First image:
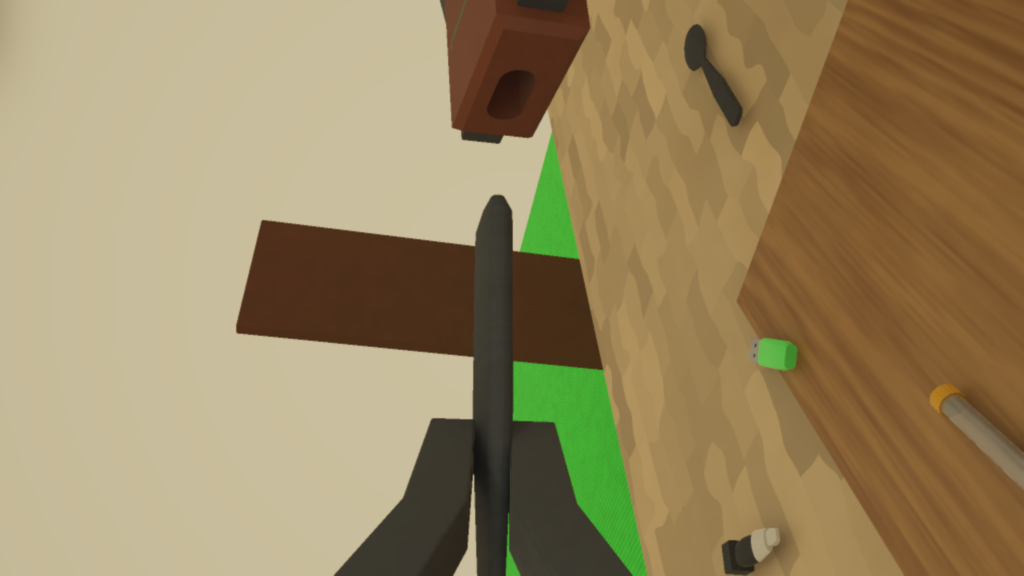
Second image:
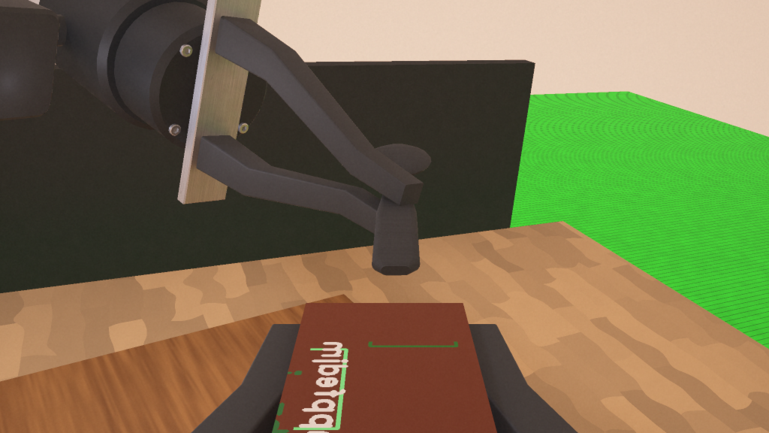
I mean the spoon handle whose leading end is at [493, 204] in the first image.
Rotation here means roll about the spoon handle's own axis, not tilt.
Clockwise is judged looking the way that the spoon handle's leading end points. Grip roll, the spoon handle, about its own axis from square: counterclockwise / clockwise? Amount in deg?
clockwise, 16°
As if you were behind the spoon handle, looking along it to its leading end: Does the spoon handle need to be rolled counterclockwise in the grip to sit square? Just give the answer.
yes
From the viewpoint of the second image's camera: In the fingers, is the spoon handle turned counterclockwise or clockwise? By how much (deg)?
counterclockwise, 16°
